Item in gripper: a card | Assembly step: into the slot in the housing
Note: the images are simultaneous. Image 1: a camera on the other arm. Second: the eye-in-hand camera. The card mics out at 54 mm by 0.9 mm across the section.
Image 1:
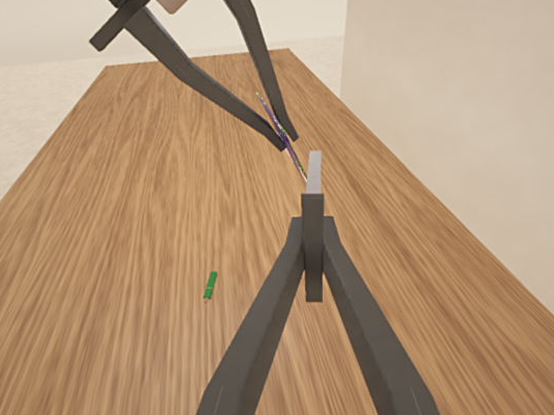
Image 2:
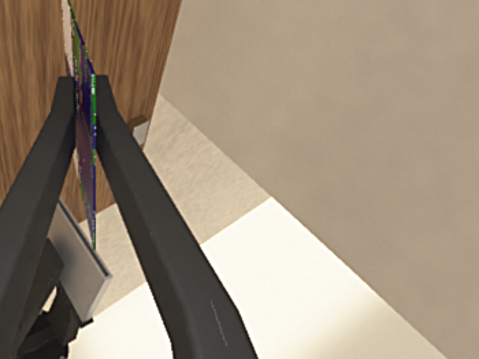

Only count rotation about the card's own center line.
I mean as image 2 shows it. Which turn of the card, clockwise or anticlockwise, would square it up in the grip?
Clockwise

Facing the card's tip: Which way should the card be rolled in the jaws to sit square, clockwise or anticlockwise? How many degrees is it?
10 degrees anticlockwise

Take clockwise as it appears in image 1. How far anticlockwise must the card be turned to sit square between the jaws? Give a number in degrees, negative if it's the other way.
10

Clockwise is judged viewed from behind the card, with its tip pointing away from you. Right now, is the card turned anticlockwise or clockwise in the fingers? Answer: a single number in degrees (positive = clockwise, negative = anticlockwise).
-10
